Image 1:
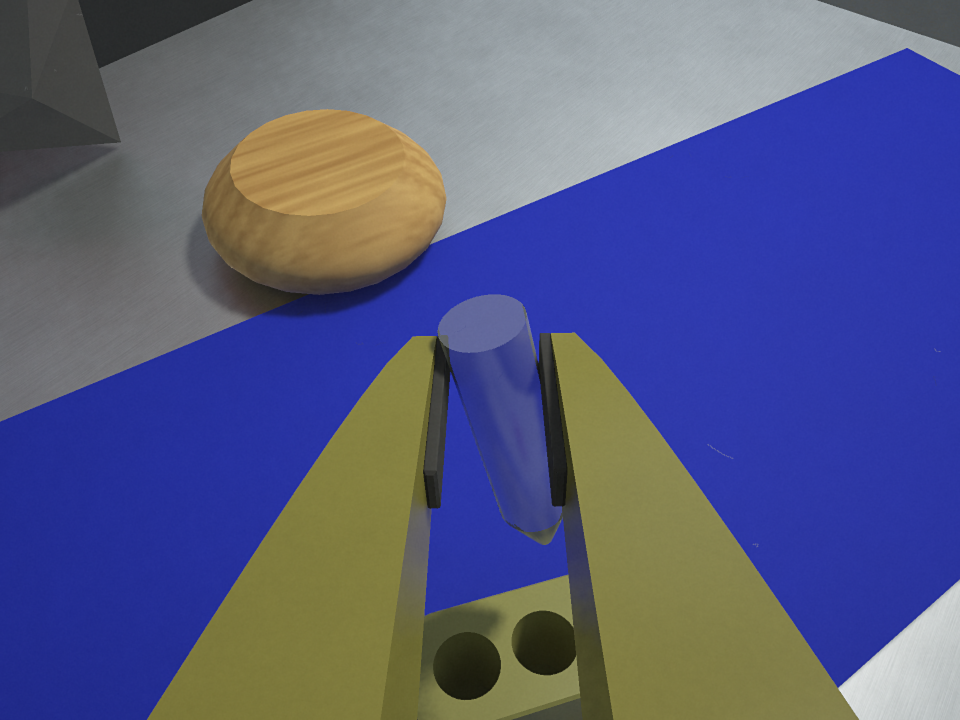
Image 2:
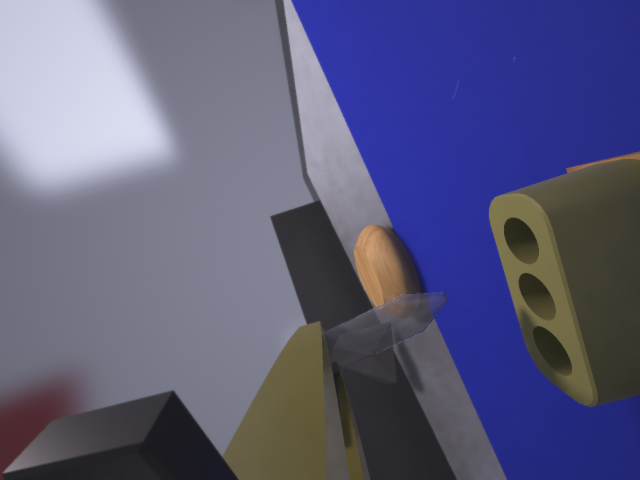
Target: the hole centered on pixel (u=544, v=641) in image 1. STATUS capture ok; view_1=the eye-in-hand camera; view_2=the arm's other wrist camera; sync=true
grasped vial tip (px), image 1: (544, 537)
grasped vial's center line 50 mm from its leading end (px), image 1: (501, 388)
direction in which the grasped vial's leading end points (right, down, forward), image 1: [0.23, 0.74, 0.64]
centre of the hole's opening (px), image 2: (535, 296)
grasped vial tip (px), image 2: (445, 296)
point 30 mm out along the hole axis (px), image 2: (448, 321)
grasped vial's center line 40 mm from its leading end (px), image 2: (354, 340)
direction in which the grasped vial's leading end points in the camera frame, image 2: [0.87, -0.48, -0.15]
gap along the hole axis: 25.0 mm
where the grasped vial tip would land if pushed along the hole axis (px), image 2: (509, 277)
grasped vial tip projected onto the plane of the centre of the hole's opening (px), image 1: (541, 593)
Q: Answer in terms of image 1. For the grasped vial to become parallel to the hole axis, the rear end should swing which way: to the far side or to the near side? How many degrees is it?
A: far side, 2 degrees
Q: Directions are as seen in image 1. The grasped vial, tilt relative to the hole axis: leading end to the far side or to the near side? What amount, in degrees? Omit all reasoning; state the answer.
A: far side, 2 degrees
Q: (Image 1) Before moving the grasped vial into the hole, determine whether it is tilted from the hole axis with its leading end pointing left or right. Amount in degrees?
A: right, 11 degrees
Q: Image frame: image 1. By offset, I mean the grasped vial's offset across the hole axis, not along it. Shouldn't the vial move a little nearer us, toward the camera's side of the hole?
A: Yes
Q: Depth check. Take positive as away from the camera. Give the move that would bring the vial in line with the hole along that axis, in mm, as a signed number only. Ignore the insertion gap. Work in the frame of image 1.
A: -13.0
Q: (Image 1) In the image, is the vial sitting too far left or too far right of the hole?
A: Left
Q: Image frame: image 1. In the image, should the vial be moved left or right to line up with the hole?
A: Right
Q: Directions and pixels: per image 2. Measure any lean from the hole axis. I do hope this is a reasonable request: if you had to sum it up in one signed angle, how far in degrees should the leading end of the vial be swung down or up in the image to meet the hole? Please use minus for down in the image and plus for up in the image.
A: -9°
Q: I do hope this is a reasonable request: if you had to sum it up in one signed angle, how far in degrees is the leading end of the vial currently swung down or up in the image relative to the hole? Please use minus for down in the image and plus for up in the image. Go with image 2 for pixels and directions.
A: +9°
